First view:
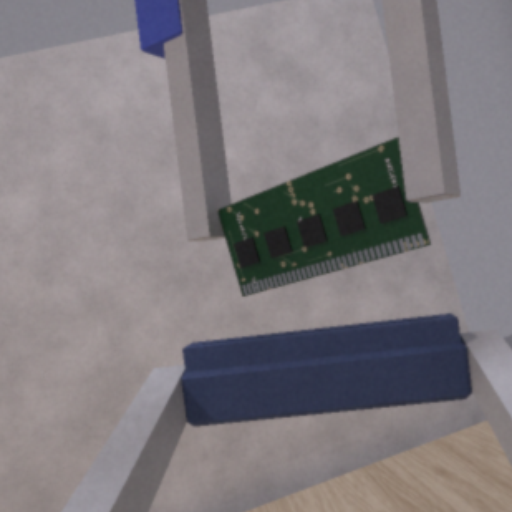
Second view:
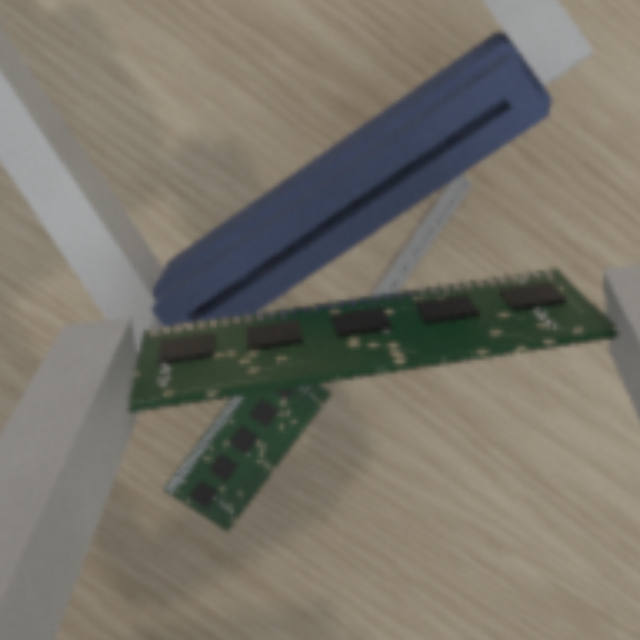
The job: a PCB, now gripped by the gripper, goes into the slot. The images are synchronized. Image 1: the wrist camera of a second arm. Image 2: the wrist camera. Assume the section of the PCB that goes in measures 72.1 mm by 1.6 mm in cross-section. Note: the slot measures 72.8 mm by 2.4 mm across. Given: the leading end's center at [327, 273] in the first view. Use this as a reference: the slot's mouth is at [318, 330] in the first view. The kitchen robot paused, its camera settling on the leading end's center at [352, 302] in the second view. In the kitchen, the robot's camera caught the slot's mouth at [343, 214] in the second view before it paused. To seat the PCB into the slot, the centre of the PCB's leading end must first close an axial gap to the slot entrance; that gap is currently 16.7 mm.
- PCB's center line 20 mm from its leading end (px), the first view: [309, 214]
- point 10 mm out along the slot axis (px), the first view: [314, 298]
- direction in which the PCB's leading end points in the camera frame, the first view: [0.28, 0.96, 0.00]
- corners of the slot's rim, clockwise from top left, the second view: [189, 312], [501, 99], [509, 109], [196, 322]
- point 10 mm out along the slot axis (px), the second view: [341, 232]
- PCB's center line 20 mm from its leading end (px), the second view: [365, 341]
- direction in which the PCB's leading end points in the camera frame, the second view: [-0.06, -0.16, 0.99]
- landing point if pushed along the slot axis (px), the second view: [354, 267]
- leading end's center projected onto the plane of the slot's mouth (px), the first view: [333, 324]
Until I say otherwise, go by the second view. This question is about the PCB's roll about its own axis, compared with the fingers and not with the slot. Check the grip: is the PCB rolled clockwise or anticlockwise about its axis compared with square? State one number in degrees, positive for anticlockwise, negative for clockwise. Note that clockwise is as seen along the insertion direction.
+0.2
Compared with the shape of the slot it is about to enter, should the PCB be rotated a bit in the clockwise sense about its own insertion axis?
No
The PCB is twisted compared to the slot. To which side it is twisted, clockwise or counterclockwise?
Clockwise
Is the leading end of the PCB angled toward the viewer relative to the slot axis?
no
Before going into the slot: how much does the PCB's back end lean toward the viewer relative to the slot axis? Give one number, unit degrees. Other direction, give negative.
+5.9
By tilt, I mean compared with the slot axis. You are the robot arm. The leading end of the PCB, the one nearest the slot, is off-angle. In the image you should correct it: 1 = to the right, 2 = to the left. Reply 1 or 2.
1
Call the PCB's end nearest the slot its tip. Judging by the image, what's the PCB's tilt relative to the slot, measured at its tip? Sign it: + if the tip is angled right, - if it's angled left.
-7.4°
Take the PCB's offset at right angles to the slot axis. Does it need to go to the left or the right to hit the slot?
left
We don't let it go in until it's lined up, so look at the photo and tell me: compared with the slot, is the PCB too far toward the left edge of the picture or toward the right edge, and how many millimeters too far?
Toward the right edge, 3.0 mm
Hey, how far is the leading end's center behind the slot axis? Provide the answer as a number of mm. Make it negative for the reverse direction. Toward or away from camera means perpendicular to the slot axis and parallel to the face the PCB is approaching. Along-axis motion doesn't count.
+10.1
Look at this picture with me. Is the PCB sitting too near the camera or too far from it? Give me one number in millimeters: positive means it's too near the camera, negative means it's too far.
-10.1 mm
